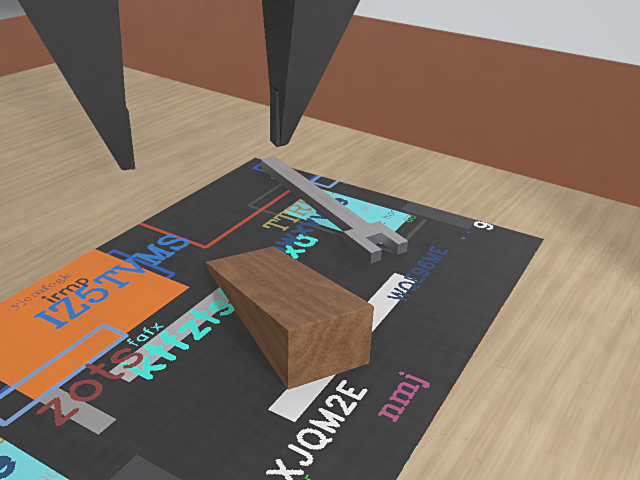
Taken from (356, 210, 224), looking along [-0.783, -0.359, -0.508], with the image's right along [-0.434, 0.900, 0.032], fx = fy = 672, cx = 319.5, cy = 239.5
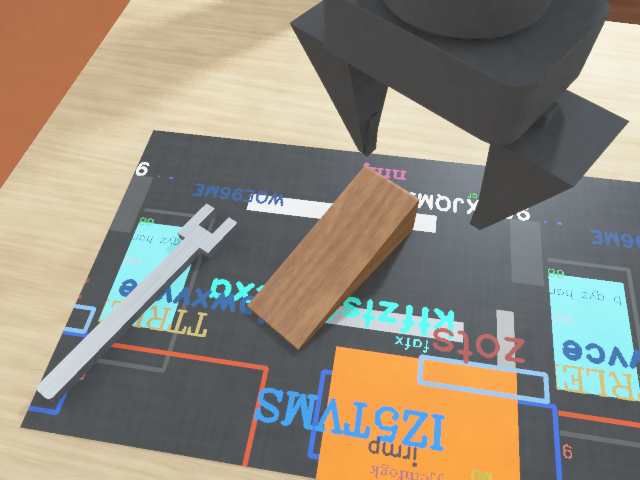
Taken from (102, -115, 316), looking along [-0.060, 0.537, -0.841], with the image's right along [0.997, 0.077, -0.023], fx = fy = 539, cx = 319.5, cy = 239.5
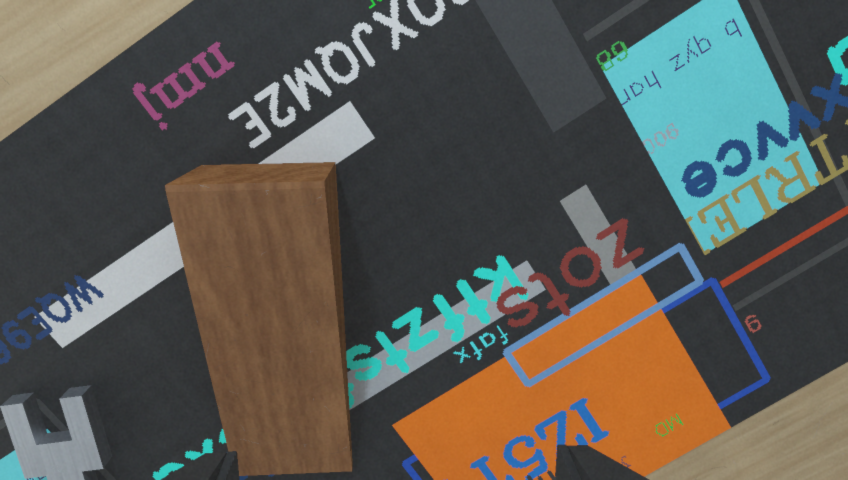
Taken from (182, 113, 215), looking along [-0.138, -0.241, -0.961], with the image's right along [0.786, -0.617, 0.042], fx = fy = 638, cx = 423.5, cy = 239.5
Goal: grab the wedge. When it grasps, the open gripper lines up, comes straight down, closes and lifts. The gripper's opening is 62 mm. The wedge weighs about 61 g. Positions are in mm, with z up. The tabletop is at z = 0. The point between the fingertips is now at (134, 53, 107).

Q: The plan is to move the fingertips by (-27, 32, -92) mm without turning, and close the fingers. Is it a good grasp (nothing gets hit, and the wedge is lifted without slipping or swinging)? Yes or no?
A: Yes

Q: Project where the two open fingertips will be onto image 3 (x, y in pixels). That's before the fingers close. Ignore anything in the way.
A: (175, 273) and (366, 271)

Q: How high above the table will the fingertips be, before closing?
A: 15 mm
